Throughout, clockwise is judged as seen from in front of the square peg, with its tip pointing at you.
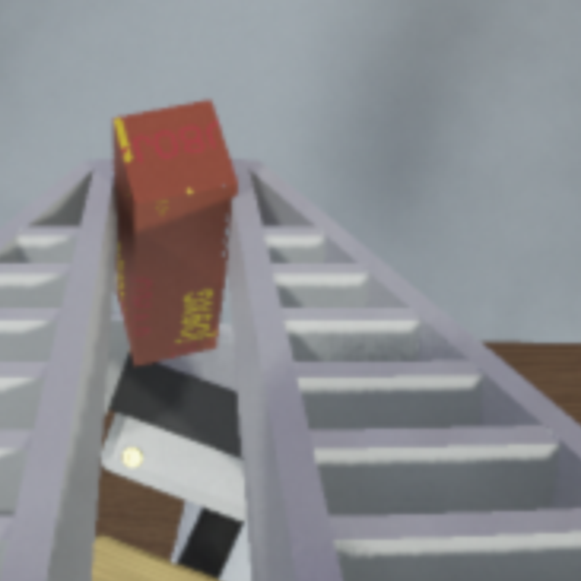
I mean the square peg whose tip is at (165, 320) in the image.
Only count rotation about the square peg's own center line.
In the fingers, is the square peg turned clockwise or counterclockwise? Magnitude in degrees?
clockwise, 14°
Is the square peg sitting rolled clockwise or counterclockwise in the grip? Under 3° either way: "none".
clockwise
